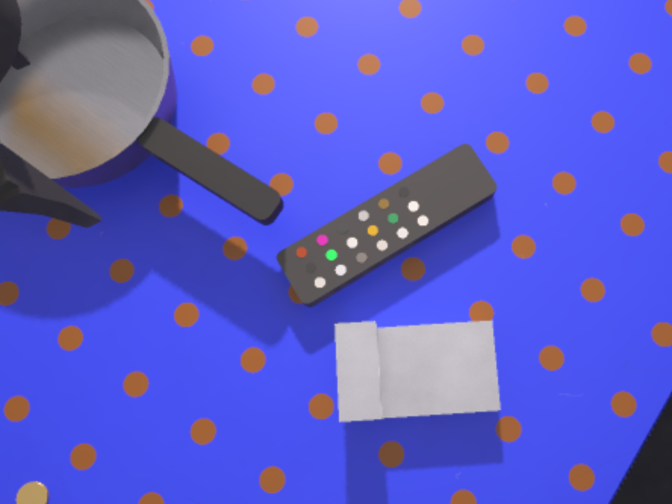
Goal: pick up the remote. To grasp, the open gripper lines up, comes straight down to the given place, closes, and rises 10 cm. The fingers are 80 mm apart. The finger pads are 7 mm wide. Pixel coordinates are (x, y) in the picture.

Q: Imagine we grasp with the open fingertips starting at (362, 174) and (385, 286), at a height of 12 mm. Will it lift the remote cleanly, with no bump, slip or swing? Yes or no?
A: Yes
